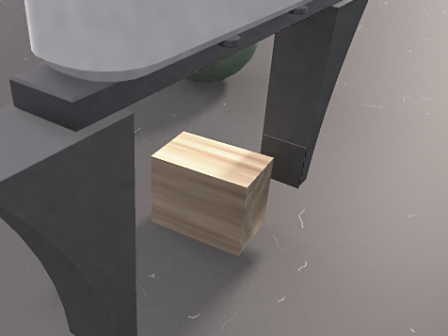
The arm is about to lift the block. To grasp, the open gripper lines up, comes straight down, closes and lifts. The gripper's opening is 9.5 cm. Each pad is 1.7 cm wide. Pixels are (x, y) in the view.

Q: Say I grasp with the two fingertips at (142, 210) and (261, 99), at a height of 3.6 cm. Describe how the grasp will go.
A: The fingers miss it, and close on air.
